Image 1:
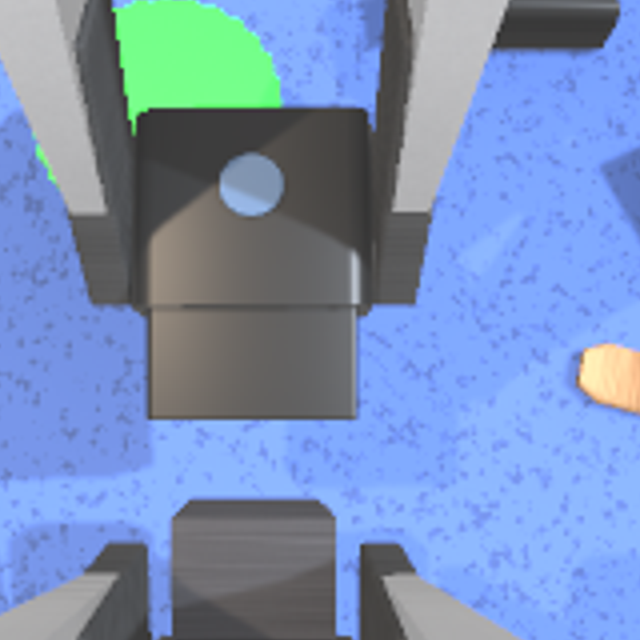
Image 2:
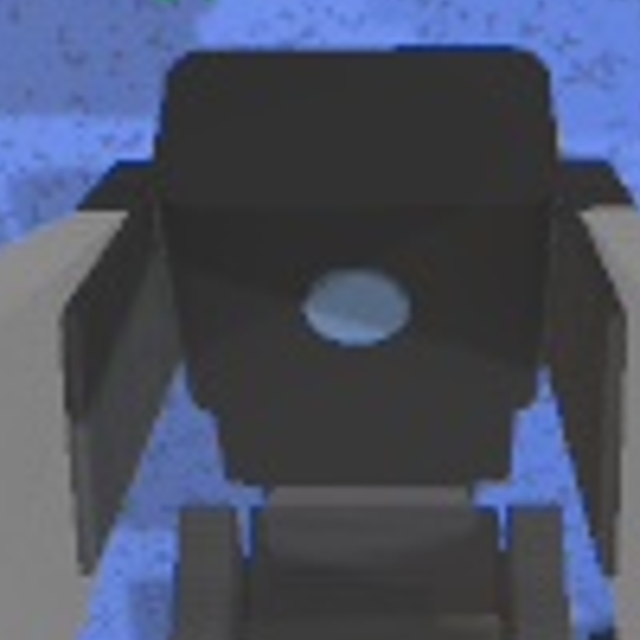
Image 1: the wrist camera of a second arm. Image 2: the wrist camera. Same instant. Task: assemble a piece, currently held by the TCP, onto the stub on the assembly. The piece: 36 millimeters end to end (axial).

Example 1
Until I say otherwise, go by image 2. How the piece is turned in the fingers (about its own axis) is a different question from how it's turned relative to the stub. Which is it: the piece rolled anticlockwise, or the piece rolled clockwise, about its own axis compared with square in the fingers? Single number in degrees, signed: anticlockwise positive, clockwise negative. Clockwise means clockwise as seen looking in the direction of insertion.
0.0
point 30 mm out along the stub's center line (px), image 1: [253, 254]
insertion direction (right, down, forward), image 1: [0.00, 1.00, 0.04]
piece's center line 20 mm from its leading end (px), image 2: [361, 273]

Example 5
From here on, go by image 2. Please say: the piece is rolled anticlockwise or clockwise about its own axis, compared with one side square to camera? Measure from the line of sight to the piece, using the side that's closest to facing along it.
clockwise

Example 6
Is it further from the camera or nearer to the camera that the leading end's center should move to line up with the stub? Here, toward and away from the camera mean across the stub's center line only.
further

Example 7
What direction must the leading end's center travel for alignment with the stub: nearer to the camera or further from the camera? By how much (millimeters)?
4 mm further
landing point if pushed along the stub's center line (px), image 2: [369, 489]
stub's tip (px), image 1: [253, 498]
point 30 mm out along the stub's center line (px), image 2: [361, 236]
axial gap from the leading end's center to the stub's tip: 10 mm
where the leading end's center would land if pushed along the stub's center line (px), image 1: [253, 501]
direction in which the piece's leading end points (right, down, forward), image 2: [0.01, 0.78, 0.62]

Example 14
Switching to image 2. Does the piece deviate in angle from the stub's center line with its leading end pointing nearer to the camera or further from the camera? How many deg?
0.2° further
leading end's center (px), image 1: [253, 420]
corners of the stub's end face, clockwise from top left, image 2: [284, 439], [453, 439], [454, 475], [282, 475]
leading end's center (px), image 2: [367, 427]

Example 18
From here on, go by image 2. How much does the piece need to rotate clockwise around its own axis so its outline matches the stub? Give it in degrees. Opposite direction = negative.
0.0
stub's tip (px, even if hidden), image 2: [368, 457]
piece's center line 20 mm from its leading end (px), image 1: [253, 252]
